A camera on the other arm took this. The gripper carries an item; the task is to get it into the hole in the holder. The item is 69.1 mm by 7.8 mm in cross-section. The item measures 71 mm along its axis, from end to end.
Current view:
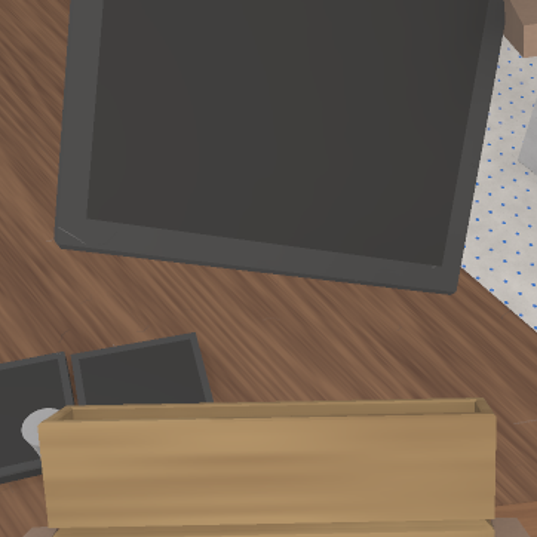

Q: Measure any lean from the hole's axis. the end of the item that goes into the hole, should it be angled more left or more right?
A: right
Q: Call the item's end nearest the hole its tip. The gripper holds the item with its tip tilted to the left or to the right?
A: The tip is tilted to the left.
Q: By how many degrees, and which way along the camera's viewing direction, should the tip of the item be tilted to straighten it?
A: 2° toward the camera
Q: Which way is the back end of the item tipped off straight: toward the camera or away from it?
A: The back end is tipped toward the camera.
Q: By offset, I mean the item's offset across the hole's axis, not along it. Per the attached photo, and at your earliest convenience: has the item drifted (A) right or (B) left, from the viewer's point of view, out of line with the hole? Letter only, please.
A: A
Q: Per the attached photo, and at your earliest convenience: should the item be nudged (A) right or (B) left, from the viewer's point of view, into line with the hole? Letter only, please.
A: B
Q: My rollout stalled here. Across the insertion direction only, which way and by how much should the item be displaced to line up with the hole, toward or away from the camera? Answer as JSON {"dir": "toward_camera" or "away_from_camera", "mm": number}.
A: {"dir": "toward_camera", "mm": 7}
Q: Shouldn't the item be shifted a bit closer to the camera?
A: Yes
